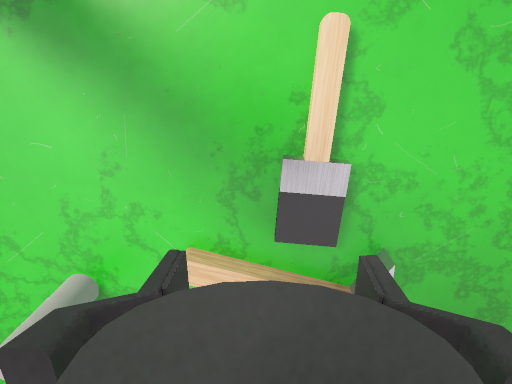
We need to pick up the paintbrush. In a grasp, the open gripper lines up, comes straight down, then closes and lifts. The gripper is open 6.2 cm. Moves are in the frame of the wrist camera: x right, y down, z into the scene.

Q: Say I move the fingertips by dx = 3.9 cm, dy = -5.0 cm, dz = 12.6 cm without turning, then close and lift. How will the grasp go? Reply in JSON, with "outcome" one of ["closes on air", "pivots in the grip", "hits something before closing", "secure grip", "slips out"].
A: {"outcome": "secure grip"}

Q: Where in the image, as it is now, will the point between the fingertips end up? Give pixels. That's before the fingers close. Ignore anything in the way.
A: (312, 168)

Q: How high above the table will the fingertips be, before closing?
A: 0.4 cm

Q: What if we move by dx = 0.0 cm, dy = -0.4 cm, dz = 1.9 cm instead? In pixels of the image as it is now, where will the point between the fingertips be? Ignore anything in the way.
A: (268, 256)

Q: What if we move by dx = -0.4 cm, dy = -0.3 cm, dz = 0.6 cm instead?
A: (260, 266)

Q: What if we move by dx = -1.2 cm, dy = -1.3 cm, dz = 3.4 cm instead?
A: (241, 231)
